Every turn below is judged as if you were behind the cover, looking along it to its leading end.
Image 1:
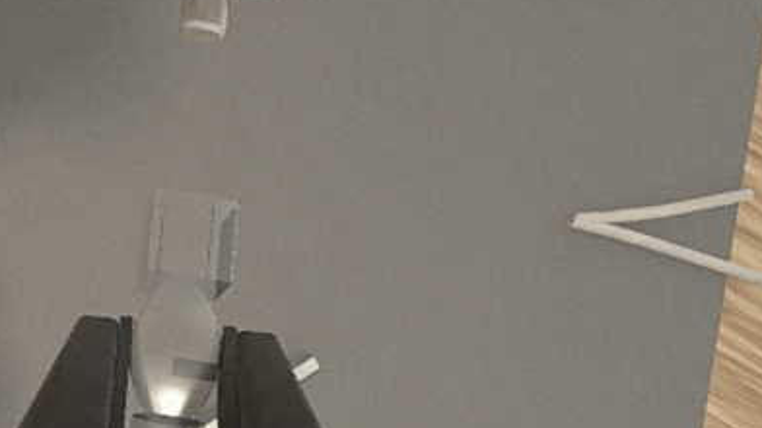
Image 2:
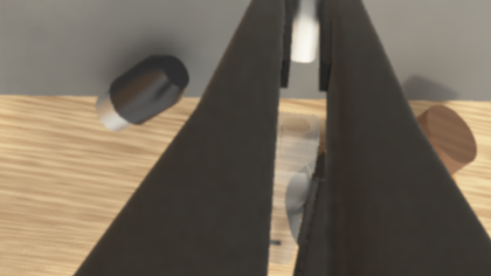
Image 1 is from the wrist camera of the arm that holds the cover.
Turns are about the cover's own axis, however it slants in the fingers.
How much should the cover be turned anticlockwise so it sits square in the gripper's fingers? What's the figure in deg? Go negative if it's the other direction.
10
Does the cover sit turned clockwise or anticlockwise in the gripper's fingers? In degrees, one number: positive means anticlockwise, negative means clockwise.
-10
